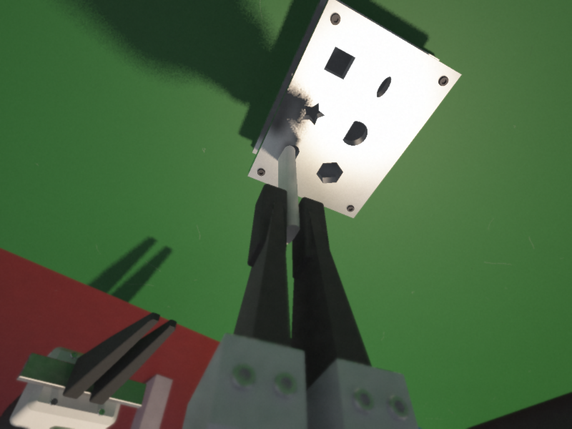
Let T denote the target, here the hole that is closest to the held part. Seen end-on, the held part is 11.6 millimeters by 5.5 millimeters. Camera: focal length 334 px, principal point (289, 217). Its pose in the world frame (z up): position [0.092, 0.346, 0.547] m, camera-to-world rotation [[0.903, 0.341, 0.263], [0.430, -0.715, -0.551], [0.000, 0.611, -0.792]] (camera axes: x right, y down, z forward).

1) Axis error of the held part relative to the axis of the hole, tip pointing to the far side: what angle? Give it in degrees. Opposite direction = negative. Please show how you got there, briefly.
Tip at (286, 155)
50 mm back along its center line: (288, 225)
If it were straight, that would be at (285, 215)
The difference has a component of 10.3 px to the far side
At about 2.02 px/mm, that's 10.3 / 2.02 = 5.1 mm
Its tail end leans asin(5.1 / 50) = 6° that way, so its tip points to the near side
Answer: -6
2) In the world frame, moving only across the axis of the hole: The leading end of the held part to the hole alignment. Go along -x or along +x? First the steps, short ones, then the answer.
Move right ≈ 2.0 mm, along [0.91, 0.42, 0.00]
Move to the far side ≈ 0.9 mm, along [0.42, -0.91, 0.00]
x: 2.0 × 0.91 + 0.9 × 0.42 = 2.2 mm
Answer: +x
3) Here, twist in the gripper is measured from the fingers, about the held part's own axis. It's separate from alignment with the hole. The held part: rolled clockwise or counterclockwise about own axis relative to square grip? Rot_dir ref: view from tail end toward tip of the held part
Clockwise
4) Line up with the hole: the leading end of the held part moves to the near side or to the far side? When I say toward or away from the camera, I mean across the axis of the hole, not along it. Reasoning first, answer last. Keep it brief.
Tip at (286, 155), hole at (290, 156)
Gap along the axis ≈ 0.7 mm
Pushed straight in, it lands at (286, 154)
Its miss has a component of 1.6 px to the near side
Scale that way ≈ 1.79 px/mm
Offset = 1.6 / 1.79 = 0.9 mm
Answer: Far side
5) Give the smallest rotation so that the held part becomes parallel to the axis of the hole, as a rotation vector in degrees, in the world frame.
[-5, -4, 0]
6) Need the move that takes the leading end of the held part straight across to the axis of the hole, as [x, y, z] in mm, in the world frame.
[2.2, 0.0, 0.0]
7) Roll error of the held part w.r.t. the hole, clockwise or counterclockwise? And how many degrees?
3° clockwise
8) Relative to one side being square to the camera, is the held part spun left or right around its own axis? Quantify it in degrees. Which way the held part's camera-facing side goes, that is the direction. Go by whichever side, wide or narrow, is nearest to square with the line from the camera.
30° right
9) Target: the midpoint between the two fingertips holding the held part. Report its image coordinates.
(289, 204)
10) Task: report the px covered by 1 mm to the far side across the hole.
1.8
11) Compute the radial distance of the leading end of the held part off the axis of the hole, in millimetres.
2.2
